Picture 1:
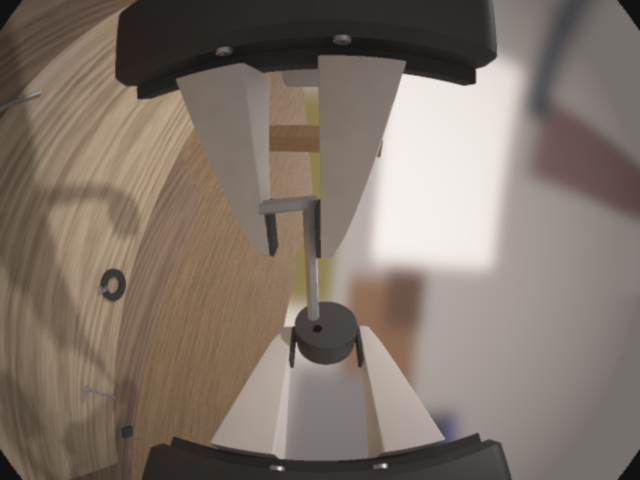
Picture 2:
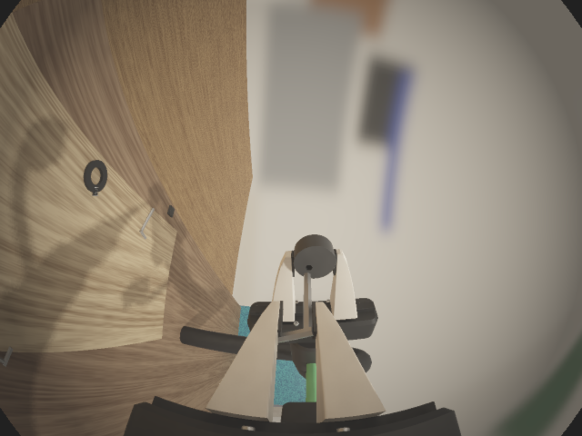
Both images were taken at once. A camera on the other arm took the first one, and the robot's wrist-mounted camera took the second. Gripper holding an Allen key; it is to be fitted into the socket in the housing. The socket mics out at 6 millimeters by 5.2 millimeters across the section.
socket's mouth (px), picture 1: (317, 328)
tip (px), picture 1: (313, 317)
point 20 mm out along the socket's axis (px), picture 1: (316, 300)
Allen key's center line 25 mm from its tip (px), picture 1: (311, 272)
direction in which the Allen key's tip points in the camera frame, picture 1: [0.02, 0.93, 0.36]
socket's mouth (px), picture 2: (308, 267)
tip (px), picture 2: (307, 275)
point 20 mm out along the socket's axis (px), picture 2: (309, 286)
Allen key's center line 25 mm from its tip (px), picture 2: (307, 296)
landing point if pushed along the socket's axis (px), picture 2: (306, 267)
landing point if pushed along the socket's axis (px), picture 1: (313, 328)
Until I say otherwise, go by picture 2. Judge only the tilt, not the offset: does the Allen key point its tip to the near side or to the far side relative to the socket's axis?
far side
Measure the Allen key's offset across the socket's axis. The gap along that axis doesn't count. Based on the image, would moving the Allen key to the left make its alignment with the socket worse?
Yes
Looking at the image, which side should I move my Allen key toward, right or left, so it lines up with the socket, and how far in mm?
Right, 1.6 mm
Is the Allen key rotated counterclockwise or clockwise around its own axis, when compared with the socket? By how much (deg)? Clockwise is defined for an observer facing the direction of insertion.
Unclear from this view: probably between 4° counterclockwise and 32° counterclockwise. I'd look again from closer, or from another side.
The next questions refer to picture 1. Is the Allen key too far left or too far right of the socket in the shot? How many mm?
Left, 1.6 mm
